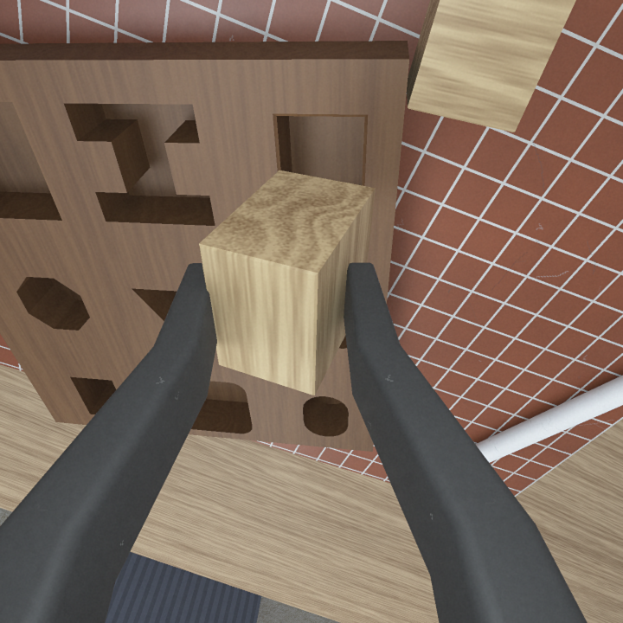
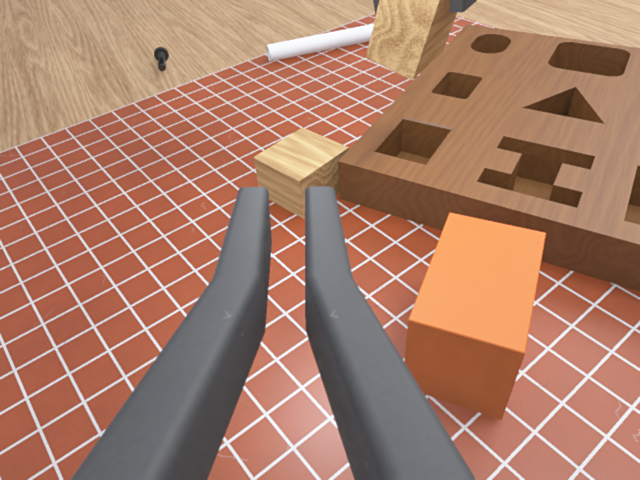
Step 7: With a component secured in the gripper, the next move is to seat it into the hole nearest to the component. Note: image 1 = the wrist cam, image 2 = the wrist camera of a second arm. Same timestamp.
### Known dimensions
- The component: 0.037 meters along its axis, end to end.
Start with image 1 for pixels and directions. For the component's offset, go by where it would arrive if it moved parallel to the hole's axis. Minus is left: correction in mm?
-5.3 mm
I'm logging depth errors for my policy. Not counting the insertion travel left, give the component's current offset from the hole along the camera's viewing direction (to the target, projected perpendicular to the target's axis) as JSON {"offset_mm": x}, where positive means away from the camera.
{"offset_mm": -3.9}
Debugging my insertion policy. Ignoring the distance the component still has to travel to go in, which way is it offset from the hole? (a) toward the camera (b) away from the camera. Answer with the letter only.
a
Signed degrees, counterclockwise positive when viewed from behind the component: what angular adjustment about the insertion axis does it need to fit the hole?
+2
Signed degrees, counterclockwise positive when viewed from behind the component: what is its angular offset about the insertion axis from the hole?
-2
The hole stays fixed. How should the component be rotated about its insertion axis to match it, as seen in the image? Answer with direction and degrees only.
counterclockwise 2 degrees
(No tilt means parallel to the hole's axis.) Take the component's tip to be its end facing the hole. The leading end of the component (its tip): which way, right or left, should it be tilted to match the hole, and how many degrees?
Left, 14°
